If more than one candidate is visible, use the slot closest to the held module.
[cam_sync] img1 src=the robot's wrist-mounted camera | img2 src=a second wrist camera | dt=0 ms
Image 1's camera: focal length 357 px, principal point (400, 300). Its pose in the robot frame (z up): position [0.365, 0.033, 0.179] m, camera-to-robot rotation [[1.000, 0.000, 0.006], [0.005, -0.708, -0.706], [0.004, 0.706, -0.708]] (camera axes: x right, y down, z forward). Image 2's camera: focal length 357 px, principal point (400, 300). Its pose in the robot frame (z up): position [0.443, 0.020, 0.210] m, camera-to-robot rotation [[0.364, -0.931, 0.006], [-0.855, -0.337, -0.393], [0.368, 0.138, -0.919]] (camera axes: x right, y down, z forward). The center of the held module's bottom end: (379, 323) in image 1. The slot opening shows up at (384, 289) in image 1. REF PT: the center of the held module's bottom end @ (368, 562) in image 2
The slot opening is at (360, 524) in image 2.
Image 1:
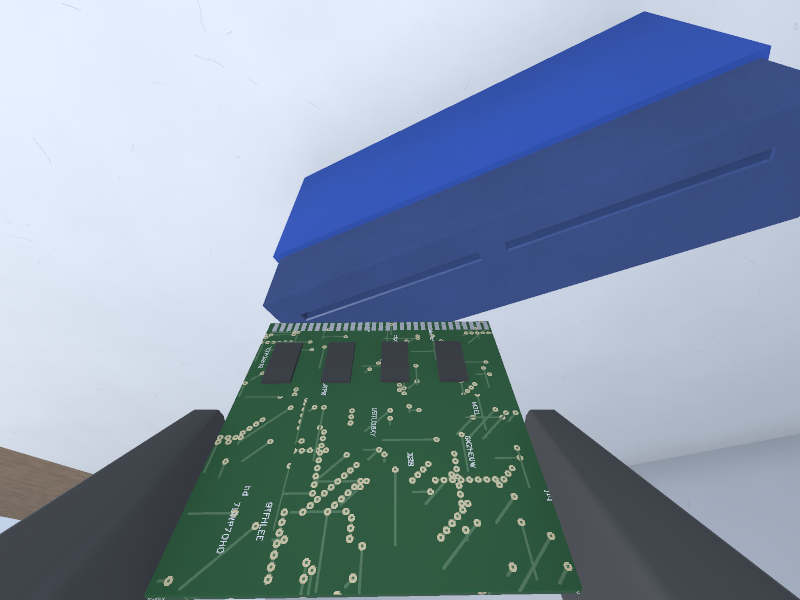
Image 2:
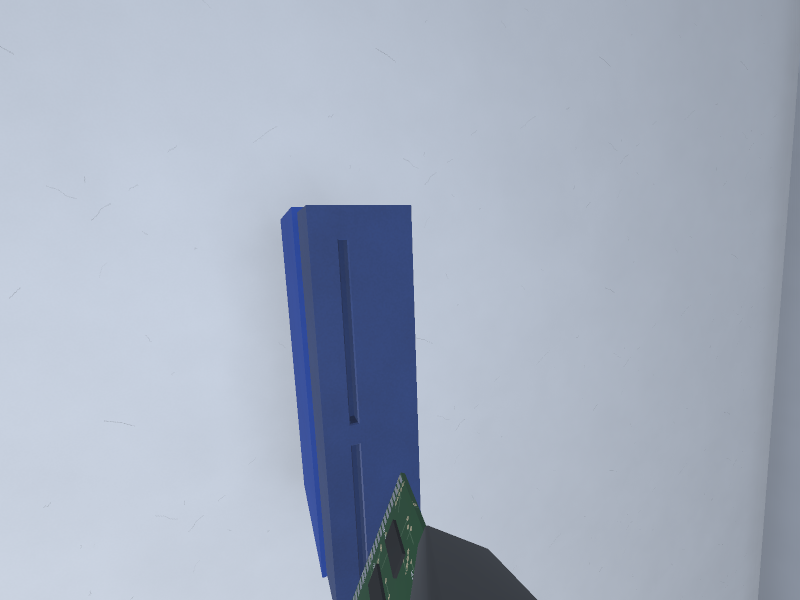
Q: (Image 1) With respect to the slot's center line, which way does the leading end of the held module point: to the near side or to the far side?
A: Far side
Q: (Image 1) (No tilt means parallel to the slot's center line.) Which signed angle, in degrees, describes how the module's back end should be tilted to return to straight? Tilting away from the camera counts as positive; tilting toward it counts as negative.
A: +11°
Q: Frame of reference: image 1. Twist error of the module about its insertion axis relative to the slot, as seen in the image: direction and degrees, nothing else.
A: clockwise 25°
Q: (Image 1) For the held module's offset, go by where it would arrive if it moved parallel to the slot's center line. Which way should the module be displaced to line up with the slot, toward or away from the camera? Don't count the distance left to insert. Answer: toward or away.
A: away
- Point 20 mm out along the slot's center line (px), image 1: (382, 336)
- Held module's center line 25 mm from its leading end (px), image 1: (376, 389)
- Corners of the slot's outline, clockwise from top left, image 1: (301, 315), (478, 252), (481, 259), (306, 320)
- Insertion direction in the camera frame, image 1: [0.00, -0.71, 0.71]
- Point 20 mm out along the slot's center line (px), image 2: (377, 569)
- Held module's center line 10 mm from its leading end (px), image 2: (372, 588)
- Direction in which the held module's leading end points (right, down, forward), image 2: [-0.21, -0.07, 0.98]
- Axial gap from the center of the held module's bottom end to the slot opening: 1.66 cm
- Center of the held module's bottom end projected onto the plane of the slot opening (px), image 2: (355, 526)
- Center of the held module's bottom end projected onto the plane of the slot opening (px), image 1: (381, 285)
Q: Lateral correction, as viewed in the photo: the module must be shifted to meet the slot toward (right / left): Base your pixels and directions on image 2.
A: Right
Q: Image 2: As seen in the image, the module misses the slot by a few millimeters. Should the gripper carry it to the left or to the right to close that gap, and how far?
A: To the right, 2.0 mm
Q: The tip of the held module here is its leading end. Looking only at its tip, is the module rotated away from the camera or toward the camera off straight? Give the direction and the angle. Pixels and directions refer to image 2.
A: Away from the camera, 7°
